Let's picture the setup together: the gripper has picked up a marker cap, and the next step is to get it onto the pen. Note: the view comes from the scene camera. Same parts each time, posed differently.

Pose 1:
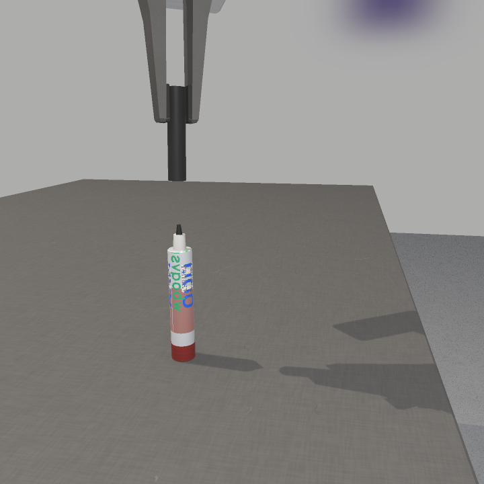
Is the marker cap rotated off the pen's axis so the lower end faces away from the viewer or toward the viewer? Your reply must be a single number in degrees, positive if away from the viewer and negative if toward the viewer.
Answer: -3
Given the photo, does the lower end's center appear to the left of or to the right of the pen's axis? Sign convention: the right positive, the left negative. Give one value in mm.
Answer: 0
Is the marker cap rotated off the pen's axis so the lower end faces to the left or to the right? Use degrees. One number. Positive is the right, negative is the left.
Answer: -1
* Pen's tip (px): [178, 224]
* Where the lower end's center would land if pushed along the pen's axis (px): [178, 224]
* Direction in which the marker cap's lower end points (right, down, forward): [-0.01, 0.98, 0.18]

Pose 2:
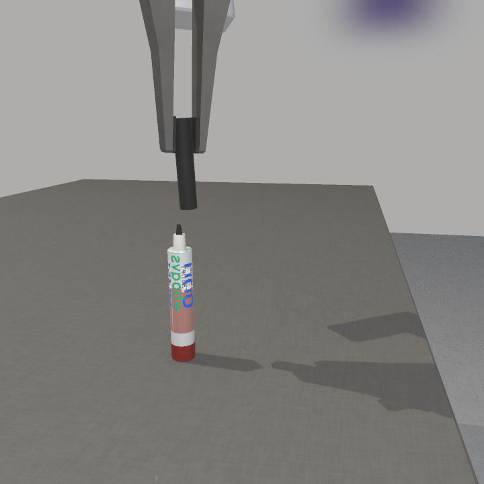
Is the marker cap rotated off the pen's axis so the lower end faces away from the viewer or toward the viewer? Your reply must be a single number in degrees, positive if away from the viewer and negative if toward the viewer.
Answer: 1
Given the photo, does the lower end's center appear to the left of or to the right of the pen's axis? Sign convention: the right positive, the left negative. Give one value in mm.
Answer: 6
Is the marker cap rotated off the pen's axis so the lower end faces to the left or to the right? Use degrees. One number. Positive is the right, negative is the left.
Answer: 3
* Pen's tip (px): [178, 224]
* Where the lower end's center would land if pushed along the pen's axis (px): [189, 223]
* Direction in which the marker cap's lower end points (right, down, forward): [0.05, 0.96, 0.26]

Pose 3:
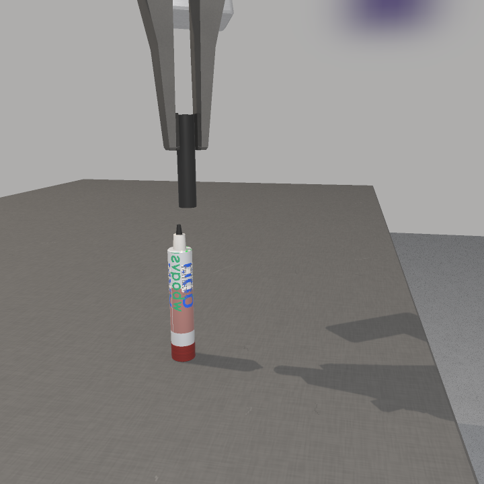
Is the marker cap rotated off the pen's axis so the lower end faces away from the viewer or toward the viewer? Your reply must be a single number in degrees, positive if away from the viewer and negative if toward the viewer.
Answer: -2
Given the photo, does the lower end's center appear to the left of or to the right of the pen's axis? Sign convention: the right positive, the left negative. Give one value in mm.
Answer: 6
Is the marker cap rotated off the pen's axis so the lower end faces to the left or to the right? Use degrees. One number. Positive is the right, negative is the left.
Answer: 0
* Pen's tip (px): [178, 224]
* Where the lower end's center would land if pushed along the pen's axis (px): [188, 225]
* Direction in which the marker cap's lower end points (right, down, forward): [0.01, 0.98, 0.20]

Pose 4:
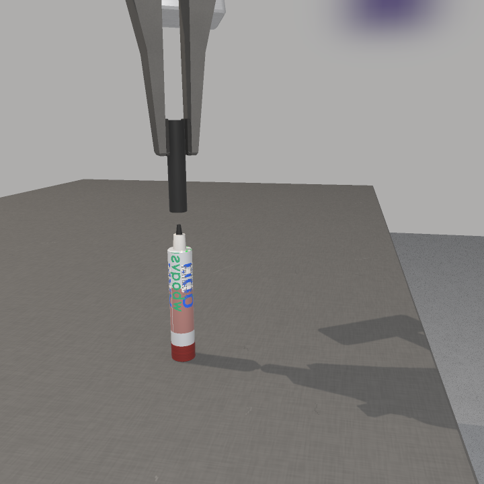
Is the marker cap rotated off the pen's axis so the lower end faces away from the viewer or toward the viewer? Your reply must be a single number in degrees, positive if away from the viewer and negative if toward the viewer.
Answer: 0
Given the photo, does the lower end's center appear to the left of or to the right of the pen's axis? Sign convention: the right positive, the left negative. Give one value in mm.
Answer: 0
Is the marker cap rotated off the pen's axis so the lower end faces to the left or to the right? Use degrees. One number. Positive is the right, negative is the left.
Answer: 0
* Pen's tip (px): [178, 224]
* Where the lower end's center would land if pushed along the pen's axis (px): [178, 224]
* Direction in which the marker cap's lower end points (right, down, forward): [0.00, 0.97, 0.24]
